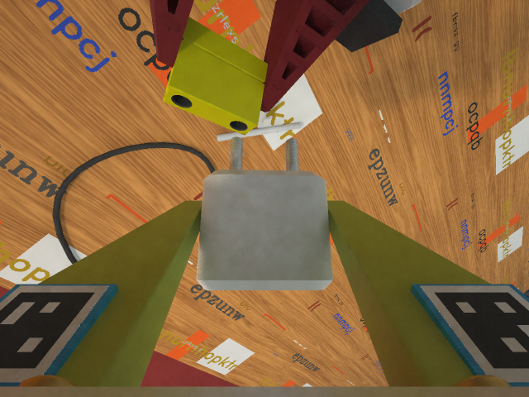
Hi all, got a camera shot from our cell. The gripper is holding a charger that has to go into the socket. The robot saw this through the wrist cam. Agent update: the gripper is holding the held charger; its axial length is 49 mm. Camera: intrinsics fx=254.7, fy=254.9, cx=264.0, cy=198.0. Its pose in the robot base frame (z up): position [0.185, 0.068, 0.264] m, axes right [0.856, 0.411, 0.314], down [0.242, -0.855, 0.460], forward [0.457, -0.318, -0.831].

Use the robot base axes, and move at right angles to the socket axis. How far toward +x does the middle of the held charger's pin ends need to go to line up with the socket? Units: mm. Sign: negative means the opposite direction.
-19
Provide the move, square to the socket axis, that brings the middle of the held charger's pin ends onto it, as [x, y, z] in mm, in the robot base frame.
[-19.3, -0.3, -0.4]
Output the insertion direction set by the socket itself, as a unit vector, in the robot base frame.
[0.00, 0.80, -0.60]
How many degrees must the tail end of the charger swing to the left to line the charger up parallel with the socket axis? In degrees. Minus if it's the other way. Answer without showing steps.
7.4
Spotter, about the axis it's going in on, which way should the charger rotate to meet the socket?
Clockwise
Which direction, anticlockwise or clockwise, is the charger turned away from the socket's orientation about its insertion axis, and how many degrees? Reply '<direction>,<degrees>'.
anticlockwise,28.9
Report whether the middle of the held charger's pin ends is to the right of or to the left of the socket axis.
right
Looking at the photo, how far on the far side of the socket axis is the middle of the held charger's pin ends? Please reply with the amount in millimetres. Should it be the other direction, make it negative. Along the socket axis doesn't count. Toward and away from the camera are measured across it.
6
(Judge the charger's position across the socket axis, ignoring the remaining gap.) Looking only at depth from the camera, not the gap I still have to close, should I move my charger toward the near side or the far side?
Toward the near side.
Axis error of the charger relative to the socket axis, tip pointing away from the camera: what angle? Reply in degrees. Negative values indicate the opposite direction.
4.0
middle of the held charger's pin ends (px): x=264, y=140
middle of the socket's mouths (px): x=211, y=114
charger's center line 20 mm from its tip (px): x=264, y=195
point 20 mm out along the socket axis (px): x=198, y=173
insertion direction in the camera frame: [0.14, -0.96, 0.25]
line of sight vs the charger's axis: 60.2°
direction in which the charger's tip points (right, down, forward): [0.00, -0.96, 0.29]
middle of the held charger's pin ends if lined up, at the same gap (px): x=210, y=119
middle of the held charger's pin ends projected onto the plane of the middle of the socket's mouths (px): x=265, y=135
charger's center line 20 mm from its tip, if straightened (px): x=255, y=195
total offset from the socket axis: 19 mm
